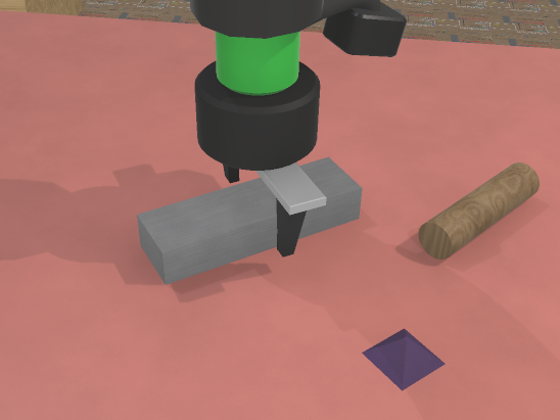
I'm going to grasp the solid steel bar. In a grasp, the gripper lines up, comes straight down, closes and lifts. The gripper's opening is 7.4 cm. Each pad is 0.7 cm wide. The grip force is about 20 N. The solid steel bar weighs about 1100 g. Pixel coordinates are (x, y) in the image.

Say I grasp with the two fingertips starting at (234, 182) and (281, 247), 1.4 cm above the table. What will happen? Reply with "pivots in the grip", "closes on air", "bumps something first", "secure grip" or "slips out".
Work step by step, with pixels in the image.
Way in: clear.
The fingers overlap it by 1.1 cm from their tips.
Width at the pads: 4.1 cm
Once gripped, the pads press on it head-on.
Weight: about 1100 g
Center of mass: (252, 216), 0.3 cm horizontally from the middle of where it's gripped
The pads can hold that.
Answer: secure grip
